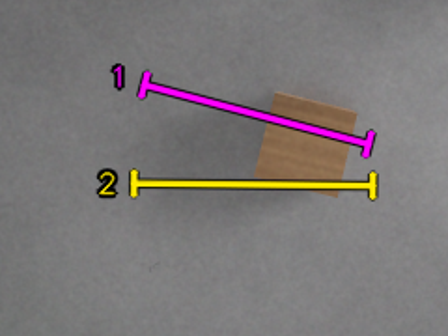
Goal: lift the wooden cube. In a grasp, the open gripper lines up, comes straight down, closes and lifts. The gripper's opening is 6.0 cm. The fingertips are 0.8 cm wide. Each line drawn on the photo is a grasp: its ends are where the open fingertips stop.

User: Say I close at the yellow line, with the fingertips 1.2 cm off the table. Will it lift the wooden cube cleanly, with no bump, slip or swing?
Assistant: No.
